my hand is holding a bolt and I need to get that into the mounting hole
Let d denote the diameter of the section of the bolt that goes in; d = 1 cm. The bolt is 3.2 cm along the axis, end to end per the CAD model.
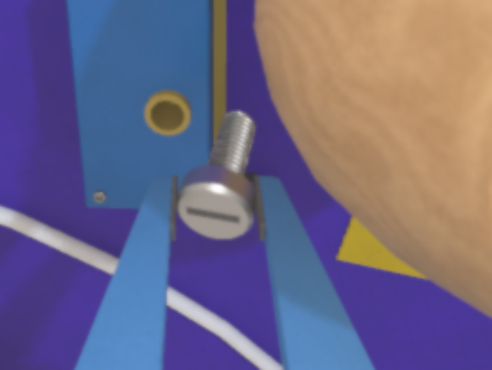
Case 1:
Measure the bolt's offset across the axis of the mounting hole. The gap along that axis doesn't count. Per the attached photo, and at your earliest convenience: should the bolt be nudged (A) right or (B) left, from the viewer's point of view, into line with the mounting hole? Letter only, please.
B

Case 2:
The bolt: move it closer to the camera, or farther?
Farther

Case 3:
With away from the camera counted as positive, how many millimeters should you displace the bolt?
8 mm

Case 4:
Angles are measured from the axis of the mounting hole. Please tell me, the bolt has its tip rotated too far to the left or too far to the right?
Too far to the right.

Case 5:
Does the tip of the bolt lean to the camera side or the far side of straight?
It leans to the camera side, by 13.8°.
